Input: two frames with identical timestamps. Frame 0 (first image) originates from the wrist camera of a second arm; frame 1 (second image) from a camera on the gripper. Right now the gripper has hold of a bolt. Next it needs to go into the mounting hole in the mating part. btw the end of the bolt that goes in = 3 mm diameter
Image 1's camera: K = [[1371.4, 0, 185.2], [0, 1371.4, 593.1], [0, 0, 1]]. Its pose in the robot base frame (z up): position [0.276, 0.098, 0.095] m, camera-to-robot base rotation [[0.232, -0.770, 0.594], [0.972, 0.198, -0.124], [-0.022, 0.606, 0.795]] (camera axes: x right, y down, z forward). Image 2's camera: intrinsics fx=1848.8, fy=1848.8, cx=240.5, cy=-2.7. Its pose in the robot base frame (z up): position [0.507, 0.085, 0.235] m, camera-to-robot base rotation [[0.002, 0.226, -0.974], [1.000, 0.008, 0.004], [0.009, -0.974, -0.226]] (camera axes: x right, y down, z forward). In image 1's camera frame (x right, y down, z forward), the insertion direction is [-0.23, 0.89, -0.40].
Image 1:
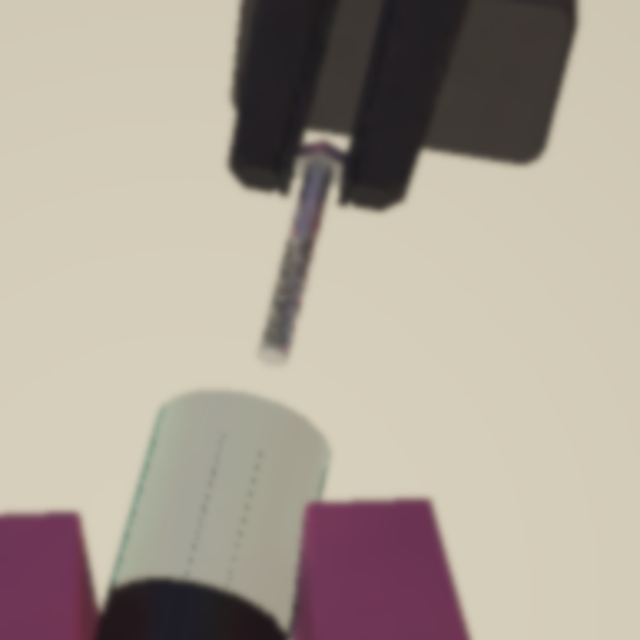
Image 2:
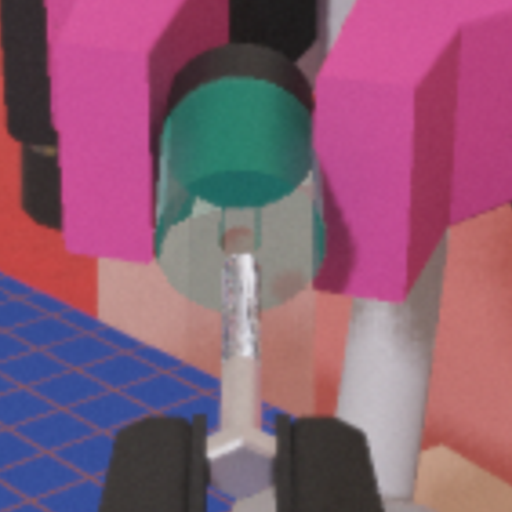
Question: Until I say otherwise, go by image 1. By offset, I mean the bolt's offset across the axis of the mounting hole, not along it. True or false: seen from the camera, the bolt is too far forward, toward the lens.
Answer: False

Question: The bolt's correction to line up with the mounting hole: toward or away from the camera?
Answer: Toward
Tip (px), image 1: [272, 358]
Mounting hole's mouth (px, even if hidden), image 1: [242, 441]
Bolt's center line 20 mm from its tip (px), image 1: [315, 188]
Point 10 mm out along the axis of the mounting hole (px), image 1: [267, 343]
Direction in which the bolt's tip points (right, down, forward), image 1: [-0.23, 0.89, -0.39]
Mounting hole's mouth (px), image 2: [239, 243]
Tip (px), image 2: [240, 267]
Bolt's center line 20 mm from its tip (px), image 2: [241, 432]
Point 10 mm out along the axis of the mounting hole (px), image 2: [239, 311]
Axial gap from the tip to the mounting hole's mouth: 12.7 mm
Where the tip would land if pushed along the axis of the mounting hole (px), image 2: [240, 182]
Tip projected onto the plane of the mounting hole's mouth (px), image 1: [242, 477]

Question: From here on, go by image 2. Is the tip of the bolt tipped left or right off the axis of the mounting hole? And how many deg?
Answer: 0°
